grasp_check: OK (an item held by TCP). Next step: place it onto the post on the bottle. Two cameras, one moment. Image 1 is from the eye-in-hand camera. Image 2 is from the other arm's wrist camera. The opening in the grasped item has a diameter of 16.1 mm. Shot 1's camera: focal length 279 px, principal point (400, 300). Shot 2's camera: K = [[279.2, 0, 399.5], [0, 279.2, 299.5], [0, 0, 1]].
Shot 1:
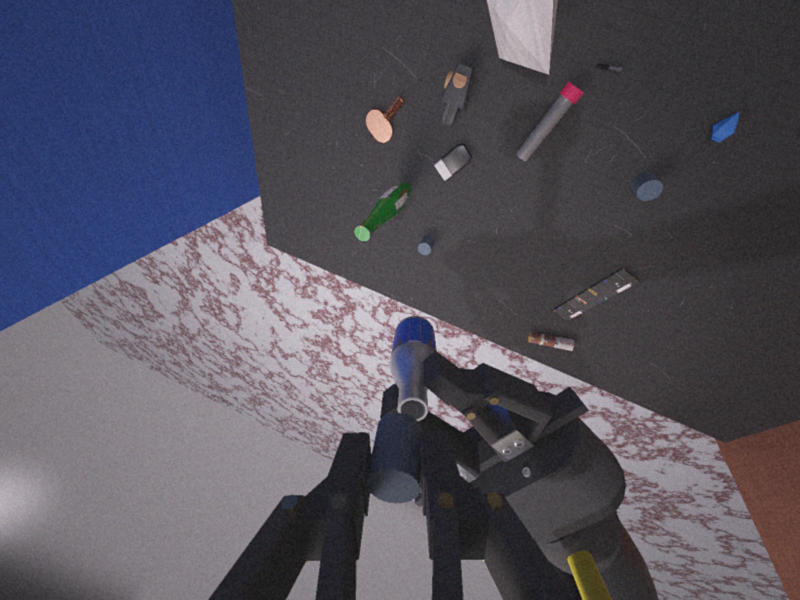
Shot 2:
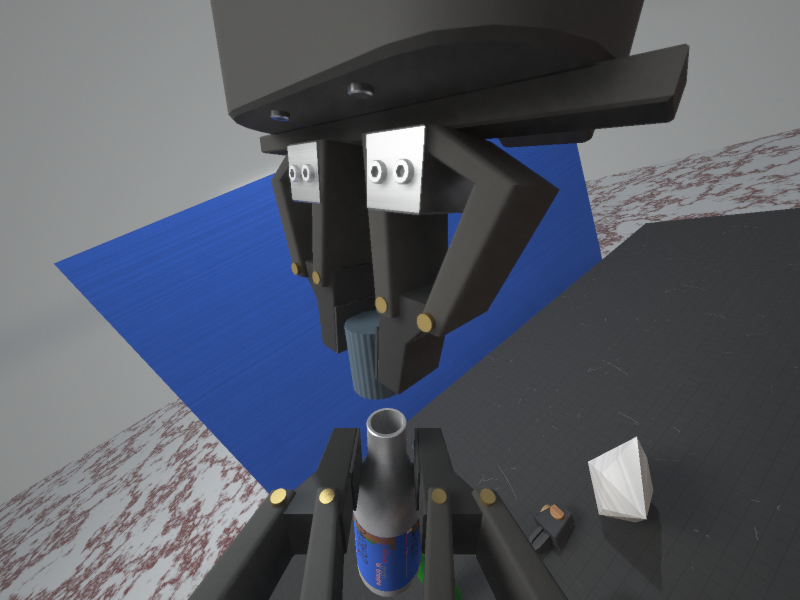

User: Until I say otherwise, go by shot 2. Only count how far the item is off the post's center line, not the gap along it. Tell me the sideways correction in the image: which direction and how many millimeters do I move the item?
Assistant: Right, 2 mm
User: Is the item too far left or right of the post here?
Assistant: left
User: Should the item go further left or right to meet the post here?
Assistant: right
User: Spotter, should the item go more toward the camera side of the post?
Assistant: Yes
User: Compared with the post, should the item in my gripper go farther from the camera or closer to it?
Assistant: It should go closer to the camera.
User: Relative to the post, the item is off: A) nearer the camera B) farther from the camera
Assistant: B
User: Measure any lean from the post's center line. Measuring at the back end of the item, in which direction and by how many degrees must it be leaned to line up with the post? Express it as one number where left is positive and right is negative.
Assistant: -3.9°
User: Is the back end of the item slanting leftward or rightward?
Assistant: It slants leftward.
